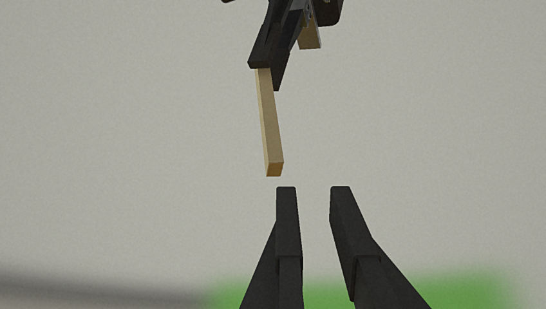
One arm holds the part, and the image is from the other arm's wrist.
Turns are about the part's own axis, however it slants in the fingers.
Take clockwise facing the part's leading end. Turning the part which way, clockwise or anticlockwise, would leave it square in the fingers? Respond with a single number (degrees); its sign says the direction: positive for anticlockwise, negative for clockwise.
+23
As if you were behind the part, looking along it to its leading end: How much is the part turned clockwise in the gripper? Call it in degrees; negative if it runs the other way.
-23
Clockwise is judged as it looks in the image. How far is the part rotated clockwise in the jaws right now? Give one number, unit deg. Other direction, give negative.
+23
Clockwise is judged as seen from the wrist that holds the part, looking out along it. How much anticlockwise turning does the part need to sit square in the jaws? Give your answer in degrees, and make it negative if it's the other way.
-23
